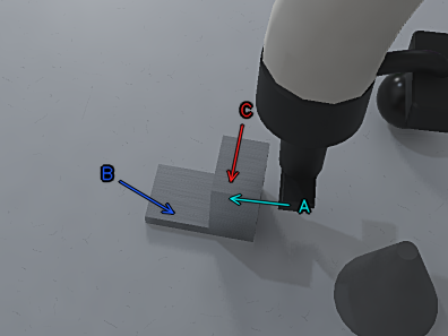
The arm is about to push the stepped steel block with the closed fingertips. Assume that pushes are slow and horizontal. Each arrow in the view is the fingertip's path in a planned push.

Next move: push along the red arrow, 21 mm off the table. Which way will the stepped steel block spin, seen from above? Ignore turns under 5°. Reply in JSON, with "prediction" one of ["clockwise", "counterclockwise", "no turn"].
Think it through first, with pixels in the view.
The push goes from (242, 125) to (231, 180).
In the view, it goes mostly down.
The center of mass is at (228, 191). Projected to the push's height, it's at (227, 195).
The push's line passes through the center of mass.
Pushing down, through the center of mass, slides it with almost no turn.
Answer: {"prediction": "no turn"}
